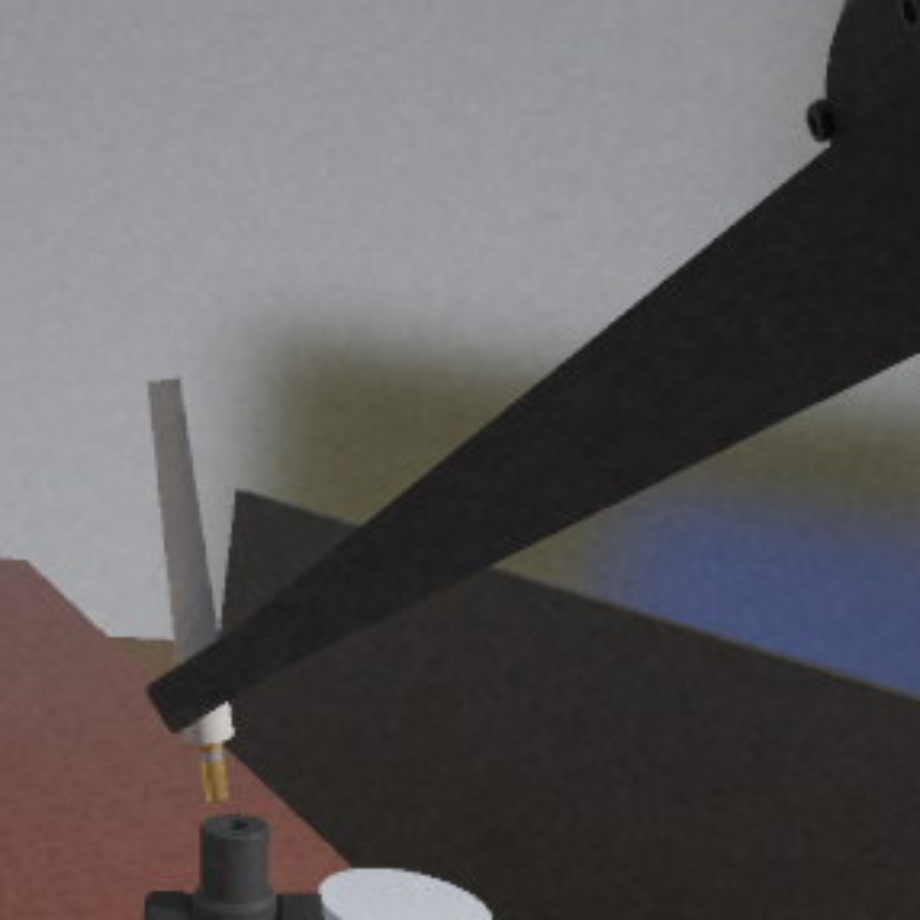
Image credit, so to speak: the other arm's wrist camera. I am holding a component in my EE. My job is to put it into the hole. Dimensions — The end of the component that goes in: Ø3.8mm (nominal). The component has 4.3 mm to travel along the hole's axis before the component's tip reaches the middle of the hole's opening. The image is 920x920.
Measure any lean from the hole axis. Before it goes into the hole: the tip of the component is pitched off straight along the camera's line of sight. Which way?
Away from the lens
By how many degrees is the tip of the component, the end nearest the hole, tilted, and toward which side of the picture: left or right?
7° to the right
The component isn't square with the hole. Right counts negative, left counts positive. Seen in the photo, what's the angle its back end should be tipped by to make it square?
-7°
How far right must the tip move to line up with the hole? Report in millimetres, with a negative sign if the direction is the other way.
3
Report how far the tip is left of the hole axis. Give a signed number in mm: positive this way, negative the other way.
3
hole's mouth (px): [234, 824]
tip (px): [216, 798]
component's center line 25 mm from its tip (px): [197, 646]
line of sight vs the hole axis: 70°
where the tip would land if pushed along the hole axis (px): [216, 822]
